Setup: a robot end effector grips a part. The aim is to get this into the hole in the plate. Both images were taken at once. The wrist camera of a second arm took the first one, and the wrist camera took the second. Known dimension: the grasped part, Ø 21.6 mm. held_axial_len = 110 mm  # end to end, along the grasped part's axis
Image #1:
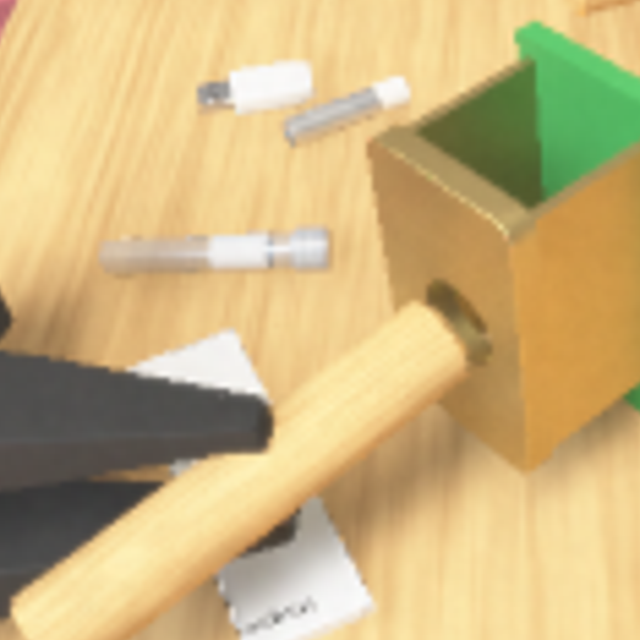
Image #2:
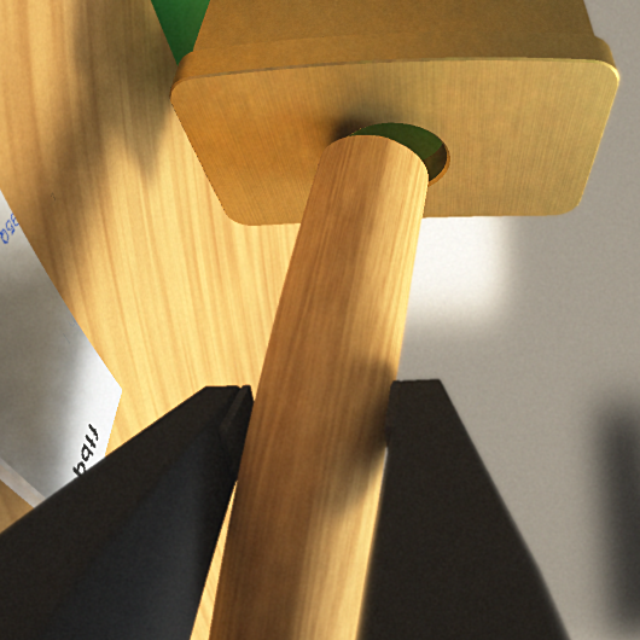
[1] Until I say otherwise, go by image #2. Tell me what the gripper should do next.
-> Tilt the part's tail end 8.9° right and 2.3° to the far side, pivoting on its tip. Shift the part 3.4 mm right and 1.8 mm to the far side. Then slide it straight in.
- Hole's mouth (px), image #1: [458, 323]
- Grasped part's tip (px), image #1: [445, 334]
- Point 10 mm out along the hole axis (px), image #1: [425, 345]
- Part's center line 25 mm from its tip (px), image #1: [360, 399]
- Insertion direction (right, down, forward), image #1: [0.73, -0.50, 0.46]
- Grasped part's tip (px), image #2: [375, 165]
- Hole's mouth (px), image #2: [392, 161]
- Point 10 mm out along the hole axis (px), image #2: [392, 201]
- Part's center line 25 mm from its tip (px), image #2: [350, 274]
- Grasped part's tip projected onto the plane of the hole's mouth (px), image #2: [375, 155]
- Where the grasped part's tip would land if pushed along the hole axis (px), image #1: [454, 328]
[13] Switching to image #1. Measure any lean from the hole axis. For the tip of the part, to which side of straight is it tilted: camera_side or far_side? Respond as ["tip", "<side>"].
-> ["tip", "camera_side"]
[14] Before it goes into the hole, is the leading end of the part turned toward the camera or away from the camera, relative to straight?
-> toward
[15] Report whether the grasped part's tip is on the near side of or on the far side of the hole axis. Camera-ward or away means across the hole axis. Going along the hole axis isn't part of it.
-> Far side
